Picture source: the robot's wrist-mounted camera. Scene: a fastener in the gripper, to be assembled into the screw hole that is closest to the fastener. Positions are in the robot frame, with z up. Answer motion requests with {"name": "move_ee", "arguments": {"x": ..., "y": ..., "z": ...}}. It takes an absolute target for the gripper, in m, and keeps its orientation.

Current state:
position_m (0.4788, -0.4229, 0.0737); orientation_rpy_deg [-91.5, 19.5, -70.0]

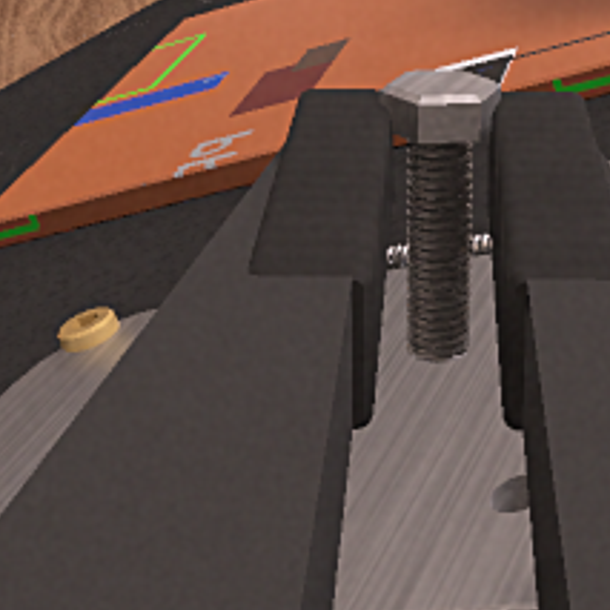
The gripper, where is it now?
(0.4788, -0.4229, 0.0737)
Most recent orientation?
[-91.5, 19.5, -70.0]
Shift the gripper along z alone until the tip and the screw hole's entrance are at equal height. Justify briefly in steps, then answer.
Now at (0.4788, -0.4229, 0.0737)
Move by (0.0000, 0.0000, -0.0124)
x: 0.4788 + 0.0000 = 0.4788
y: -0.4229 + 0.0000 = -0.4229
z: 0.0737 - 0.0124 = 0.0613
Answer: {"name": "move_ee", "arguments": {"x": 0.4788, "y": -0.4229, "z": 0.0613}}
